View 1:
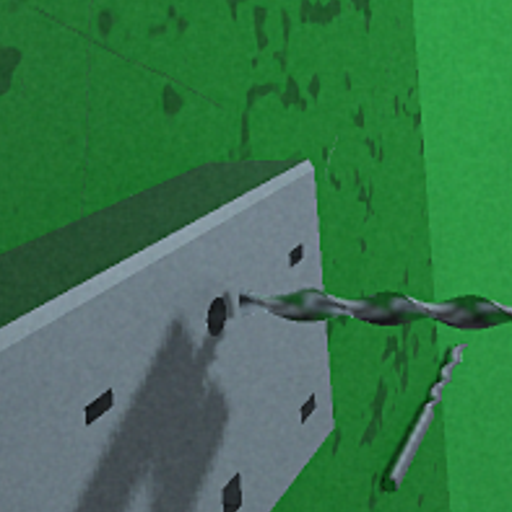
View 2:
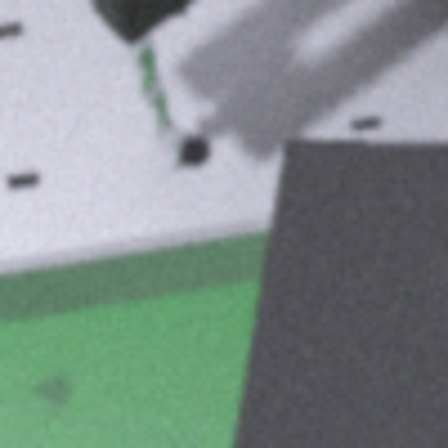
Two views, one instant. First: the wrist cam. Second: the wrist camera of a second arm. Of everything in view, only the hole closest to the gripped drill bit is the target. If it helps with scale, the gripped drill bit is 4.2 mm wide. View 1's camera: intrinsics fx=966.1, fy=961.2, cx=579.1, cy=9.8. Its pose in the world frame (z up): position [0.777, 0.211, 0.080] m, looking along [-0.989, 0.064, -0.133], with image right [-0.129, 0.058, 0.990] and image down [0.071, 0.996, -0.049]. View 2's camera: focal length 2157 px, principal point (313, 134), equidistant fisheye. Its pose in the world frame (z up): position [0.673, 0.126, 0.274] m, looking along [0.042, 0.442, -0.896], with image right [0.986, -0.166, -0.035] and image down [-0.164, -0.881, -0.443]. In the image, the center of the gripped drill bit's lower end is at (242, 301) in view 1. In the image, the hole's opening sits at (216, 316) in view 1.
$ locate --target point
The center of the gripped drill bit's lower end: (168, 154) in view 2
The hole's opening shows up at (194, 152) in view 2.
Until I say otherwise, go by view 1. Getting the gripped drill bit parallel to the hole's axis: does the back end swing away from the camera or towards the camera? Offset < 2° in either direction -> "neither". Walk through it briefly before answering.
If it were straight, the gripped drill bit would be seen about 63° from end-on
It's seen about 67° from end-on
Its back end leans 67 - 63 = 4° away from the camera, so its leading end points towards the camera
Final answer: towards

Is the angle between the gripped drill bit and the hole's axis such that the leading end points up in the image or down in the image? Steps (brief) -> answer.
Leading end at (242, 301)
30 mm back along its center line: (478, 312)
If it were straight, that would be at (475, 299)
The difference has a component of 13.1 px down in the image
At about 8.52 px/mm, that's 13.1 / 8.52 = 1.5 mm
Its back end leans asin(1.5 / 30) = 3° that way, so its leading end points up in the image
Final answer: up

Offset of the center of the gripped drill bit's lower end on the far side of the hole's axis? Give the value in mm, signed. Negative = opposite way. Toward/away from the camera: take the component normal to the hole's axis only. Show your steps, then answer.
View 1: leading end at (242, 301), hole at (216, 316)
View 2: leading end at (168, 154), hole at (194, 152)
Let g be the gap along the axis, d the offset away from view 1's camera, and s the offset downward in view 1
s ≈ -1.7 mm
In view 1 it looks 2.9 mm out along the axis: 0.88 g + 0.47 d = 2.9
In view 2 it looks -3.4 mm across the axis (right is positive): -0.92 d + 0.39 s = -3.4
Solving: g = 1.7 mm, d = 3.0 mm
Final answer: +3.0

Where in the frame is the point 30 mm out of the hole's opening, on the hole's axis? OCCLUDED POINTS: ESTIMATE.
(455, 314)

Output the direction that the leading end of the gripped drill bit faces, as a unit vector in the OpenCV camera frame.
[-1.00, -0.02, 0.09]

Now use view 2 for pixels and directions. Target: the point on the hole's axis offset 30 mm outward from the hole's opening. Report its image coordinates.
(173, 43)

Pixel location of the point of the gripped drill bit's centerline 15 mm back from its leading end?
(151, 96)

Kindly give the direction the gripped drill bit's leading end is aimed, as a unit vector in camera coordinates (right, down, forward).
[0.08, 0.50, 0.86]

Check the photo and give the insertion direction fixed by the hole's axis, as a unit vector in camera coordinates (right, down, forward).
[0.04, 0.44, 0.90]

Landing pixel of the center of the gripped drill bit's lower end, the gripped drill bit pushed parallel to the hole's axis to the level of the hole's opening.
(169, 160)

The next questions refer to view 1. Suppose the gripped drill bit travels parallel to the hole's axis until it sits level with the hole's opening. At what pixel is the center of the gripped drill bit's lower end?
(230, 302)
